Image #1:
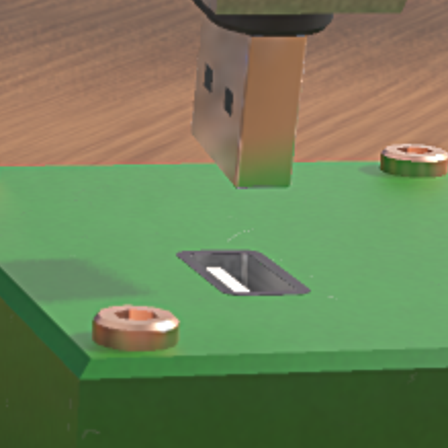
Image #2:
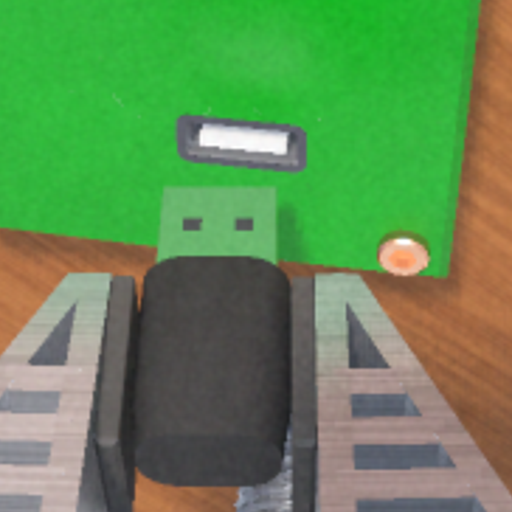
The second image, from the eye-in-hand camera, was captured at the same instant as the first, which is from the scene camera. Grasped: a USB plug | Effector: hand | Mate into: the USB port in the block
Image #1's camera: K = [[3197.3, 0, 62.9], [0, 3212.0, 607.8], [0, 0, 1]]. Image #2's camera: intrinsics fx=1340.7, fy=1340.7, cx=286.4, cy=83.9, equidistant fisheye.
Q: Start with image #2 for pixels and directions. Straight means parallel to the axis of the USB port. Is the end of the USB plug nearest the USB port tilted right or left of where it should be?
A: left
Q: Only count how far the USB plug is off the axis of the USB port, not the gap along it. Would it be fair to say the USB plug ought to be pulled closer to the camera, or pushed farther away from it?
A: pulled
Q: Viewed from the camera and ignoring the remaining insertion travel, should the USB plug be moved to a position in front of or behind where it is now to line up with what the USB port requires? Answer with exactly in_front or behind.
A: in_front
